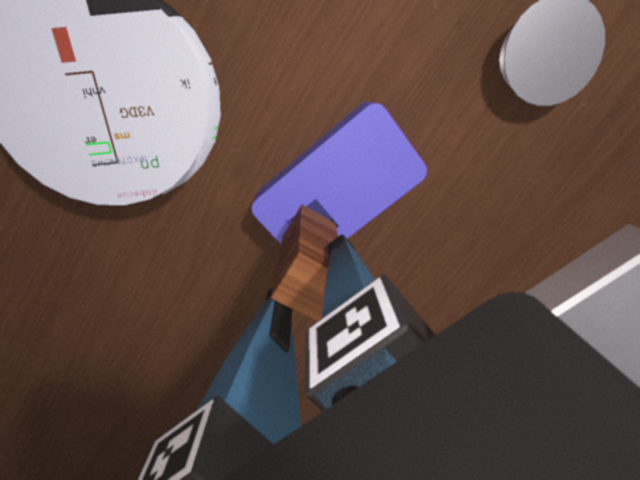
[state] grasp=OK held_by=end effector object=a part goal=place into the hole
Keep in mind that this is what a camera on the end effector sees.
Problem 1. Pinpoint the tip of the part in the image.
x=308, y=229

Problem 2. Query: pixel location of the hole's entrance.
x=313, y=224

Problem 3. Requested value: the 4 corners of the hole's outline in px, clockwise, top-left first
x=286, y=222, x=315, y=198, x=339, y=226, x=310, y=248

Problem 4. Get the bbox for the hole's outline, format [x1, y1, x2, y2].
[286, 198, 339, 248]

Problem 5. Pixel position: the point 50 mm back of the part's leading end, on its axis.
x=308, y=274

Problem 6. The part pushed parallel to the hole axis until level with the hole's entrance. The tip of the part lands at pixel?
x=307, y=217

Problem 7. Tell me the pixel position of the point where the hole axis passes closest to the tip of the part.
x=315, y=236

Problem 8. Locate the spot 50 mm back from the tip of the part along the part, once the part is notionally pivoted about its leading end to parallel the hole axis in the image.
x=314, y=278

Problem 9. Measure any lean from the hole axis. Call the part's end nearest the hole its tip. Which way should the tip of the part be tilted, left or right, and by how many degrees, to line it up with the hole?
Left, 2 degrees

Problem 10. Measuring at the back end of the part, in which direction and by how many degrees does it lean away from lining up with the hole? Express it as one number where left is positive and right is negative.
+2°

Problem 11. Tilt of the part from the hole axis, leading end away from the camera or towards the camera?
Away

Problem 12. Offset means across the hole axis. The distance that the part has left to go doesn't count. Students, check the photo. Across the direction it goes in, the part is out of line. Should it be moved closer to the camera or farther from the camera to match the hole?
Farther

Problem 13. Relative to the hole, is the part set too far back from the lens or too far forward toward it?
Too far forward toward the lens, 3.7 mm.

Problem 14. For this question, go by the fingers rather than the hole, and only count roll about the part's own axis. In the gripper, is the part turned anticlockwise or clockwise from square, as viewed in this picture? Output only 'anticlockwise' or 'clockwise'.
anticlockwise

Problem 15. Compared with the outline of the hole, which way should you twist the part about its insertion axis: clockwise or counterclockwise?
Twist it clockwise.

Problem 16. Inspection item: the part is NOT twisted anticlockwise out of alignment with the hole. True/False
False
